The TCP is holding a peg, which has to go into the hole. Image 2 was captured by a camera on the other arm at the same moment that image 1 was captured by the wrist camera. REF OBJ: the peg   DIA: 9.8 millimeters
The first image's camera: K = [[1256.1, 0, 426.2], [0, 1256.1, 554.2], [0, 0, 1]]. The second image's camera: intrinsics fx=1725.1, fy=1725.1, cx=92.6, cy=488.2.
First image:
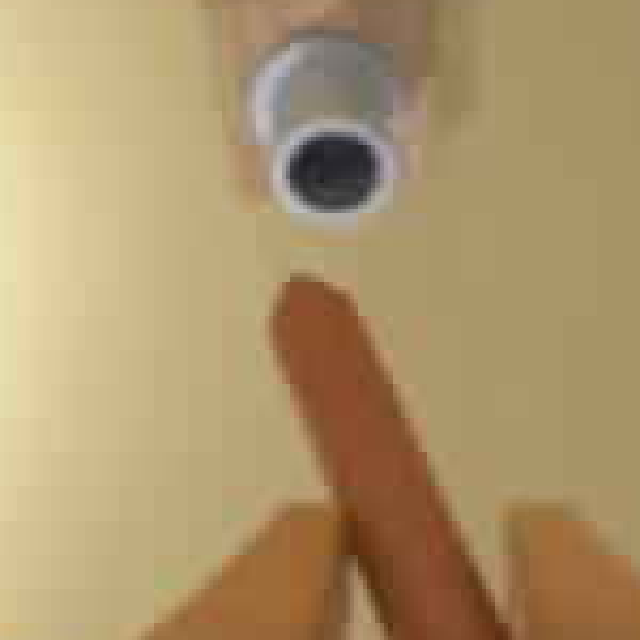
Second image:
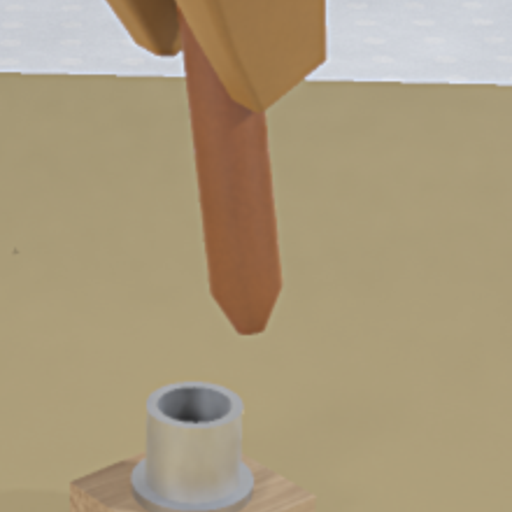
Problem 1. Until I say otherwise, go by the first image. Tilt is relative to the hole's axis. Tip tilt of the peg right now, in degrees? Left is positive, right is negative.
+14°

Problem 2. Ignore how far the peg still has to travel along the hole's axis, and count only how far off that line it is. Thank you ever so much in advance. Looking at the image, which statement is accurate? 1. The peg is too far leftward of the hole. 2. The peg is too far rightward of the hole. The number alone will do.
1

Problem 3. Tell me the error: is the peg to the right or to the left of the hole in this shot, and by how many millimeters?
To the left, 5 millimeters

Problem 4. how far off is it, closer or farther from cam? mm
farther, 6 mm

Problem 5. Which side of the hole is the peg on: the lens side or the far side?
the far side

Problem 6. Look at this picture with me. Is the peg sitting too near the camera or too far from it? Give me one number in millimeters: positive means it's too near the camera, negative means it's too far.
-6 mm
